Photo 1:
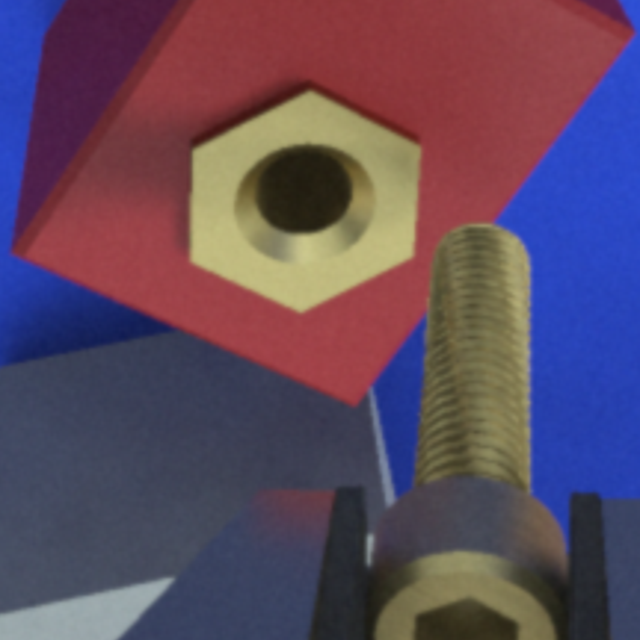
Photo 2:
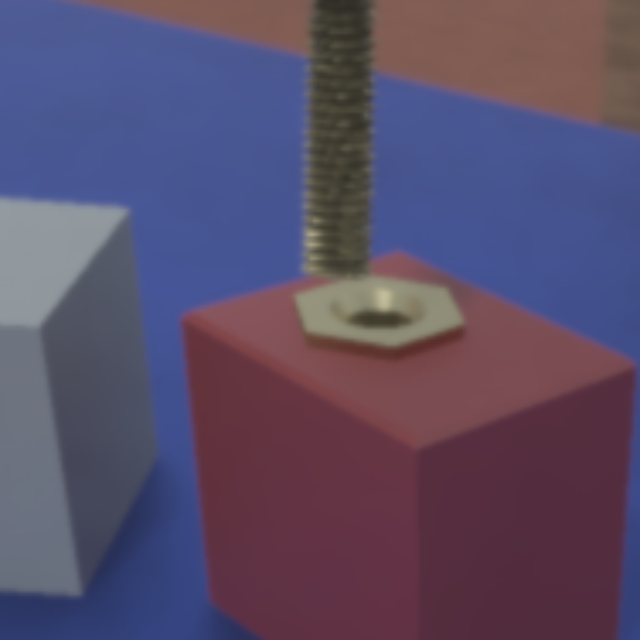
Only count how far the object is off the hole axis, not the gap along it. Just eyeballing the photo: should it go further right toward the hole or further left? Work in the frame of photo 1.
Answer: It should go further left.
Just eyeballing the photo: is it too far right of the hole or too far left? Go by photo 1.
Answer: It's too far right.
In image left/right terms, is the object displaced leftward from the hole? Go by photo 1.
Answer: No
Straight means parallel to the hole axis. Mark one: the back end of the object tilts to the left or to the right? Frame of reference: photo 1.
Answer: left
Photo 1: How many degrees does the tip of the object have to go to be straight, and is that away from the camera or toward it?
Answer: 1.9°, toward the camera
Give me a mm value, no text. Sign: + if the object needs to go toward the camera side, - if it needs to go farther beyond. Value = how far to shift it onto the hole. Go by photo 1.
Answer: 2.6
